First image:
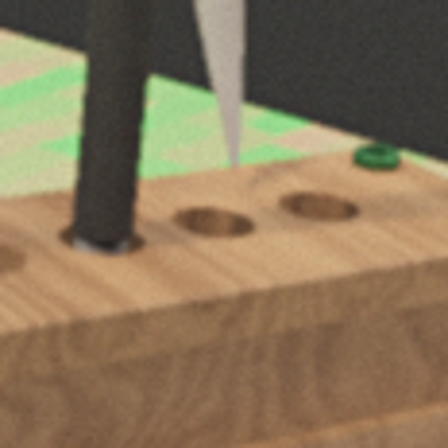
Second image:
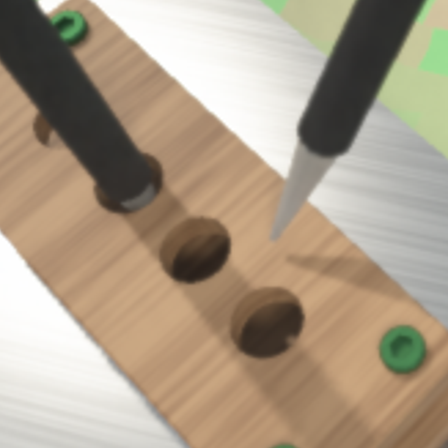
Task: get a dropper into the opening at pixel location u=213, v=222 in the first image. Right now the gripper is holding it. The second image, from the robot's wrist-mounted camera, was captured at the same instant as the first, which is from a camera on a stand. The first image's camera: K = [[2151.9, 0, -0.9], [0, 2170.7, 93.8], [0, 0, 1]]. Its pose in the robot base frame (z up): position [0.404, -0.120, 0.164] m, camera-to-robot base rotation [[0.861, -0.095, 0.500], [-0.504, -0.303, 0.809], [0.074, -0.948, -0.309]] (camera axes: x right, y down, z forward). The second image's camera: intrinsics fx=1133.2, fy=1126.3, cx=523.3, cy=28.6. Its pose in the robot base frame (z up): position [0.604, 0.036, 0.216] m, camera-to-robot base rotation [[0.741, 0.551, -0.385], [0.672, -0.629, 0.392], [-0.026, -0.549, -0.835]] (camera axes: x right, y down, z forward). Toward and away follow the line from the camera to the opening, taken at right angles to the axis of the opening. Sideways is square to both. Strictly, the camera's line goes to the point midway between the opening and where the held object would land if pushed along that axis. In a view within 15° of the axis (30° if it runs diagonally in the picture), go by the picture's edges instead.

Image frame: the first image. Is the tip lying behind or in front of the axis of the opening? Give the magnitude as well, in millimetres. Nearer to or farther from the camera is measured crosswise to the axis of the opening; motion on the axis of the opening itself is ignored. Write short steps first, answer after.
The first image: tip at (235, 165), opening at (213, 222)
The second image: tip at (273, 238), opening at (195, 249)
Let g be the gap along the axis, d the offset away from the first image's camera, and s the offset to the right in the first image
s ≈ 1.6 mm
In the first image it looks 6.3 mm out along the axis: 0.93 g + 0.35 d = 6.3
In the second image it looks 8.1 mm across the axis (right is positive): 0.87 d - 0.49 s = 8.1
Solving: g = 2.9 mm, d = 10.2 mm
Answer: Behind, 10.2 mm
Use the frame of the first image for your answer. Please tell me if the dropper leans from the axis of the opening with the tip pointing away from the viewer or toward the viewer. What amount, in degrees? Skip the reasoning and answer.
Toward, 29°
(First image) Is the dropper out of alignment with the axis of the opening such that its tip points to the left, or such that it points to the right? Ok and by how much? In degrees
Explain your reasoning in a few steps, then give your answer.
Tip at (235, 165)
10 mm back along its center line: (226, 75)
If it were straight, that would be at (245, 77)
The difference has a component of 18.6 px to the left
At about 9.29 px/mm, that's 18.6 / 9.29 = 2.0 mm
Its back end leans asin(2.0 / 10) = 12° that way, so its tip points to the right
Answer: Right, 12°
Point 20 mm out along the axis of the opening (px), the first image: (234, 37)
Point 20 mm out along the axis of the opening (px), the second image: (146, 180)
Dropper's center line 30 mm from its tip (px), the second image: (355, 72)
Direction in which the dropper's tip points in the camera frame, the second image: [-0.42, 0.71, 0.57]
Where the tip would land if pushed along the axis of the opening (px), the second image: (278, 247)
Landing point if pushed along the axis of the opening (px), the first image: (232, 190)
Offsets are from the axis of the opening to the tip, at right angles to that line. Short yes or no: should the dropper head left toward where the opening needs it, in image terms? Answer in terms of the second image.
Yes
